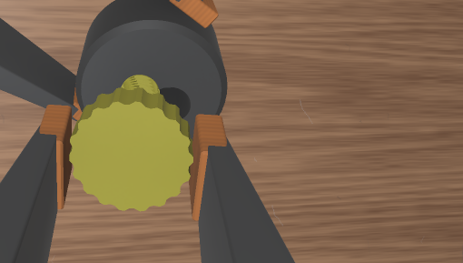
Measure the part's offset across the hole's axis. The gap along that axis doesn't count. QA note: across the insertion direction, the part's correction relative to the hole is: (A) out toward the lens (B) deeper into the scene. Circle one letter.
B

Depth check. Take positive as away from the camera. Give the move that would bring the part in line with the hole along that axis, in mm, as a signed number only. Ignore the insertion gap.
+5.6

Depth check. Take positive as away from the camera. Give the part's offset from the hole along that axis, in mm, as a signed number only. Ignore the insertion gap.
-5.6

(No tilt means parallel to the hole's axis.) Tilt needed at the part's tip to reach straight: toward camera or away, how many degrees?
Toward, 7°

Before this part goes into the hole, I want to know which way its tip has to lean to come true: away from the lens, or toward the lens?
Toward the lens

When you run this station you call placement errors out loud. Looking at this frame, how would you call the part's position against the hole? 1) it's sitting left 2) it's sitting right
1

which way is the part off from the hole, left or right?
left

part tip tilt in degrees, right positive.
2

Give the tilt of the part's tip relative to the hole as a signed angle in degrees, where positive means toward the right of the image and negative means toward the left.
+2°

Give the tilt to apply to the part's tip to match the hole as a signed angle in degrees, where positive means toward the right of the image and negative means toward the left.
-2°
